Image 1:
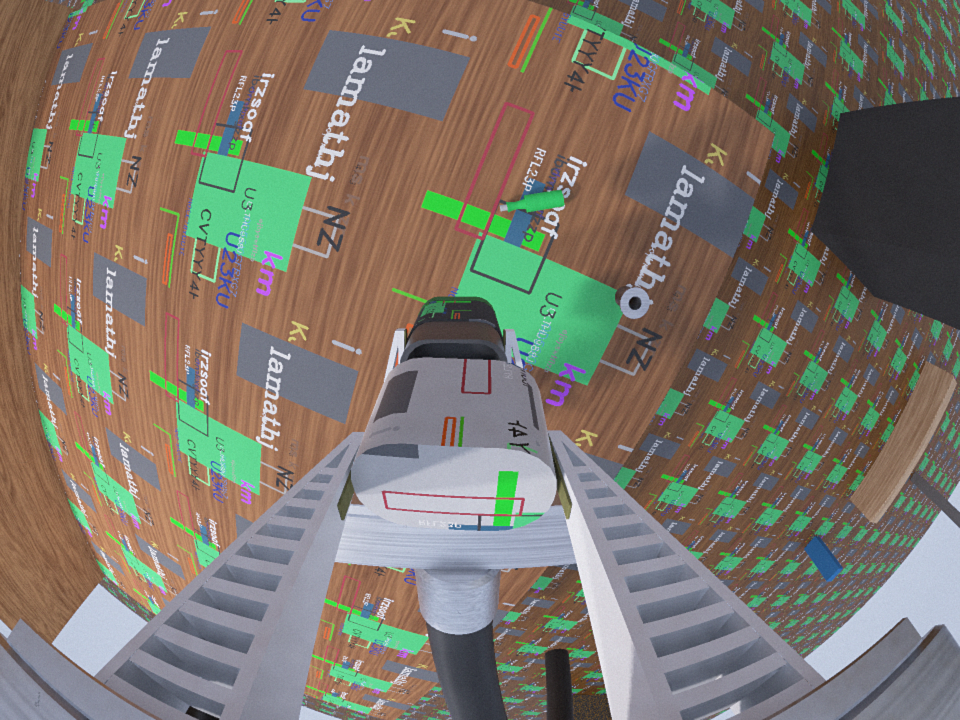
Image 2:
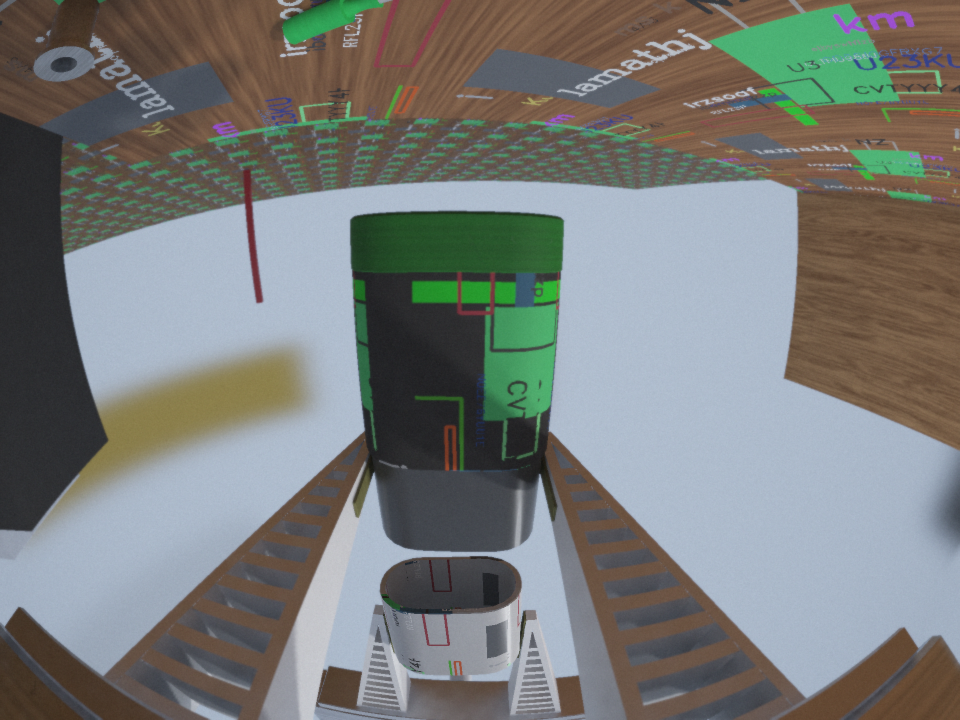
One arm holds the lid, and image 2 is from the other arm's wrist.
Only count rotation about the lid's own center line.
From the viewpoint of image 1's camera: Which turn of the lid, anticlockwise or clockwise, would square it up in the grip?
Anticlockwise
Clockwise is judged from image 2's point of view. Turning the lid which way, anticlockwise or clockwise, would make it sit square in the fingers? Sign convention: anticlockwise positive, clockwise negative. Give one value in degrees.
-2
